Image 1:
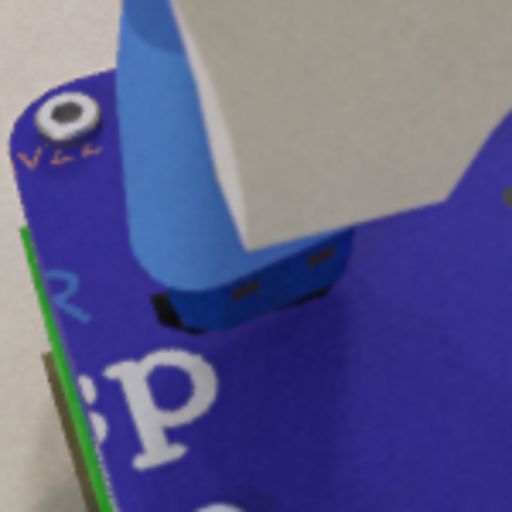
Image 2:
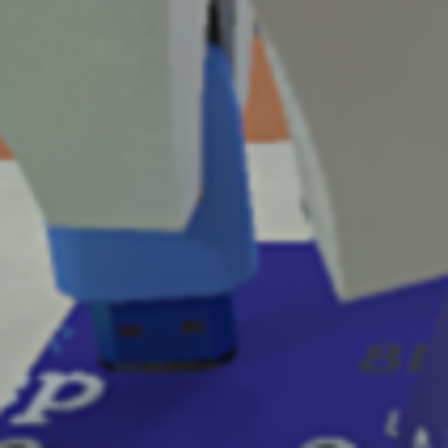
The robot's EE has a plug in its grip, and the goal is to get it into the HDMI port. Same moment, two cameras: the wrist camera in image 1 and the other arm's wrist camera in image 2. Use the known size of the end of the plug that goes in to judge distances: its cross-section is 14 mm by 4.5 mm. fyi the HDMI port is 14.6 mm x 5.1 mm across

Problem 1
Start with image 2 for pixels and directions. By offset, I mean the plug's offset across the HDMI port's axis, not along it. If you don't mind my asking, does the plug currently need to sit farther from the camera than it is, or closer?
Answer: farther

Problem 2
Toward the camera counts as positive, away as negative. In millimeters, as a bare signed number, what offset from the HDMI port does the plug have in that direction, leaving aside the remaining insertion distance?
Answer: 1.8

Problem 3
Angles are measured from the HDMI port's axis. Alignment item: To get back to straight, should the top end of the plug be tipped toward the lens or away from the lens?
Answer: The top end should be tipped 7° away from the lens.

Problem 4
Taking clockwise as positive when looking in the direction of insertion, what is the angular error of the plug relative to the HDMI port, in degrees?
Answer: -11°

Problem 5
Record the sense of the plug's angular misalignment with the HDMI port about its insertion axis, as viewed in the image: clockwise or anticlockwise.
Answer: anticlockwise

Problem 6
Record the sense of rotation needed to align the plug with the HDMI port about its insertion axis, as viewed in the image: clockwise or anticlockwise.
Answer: clockwise
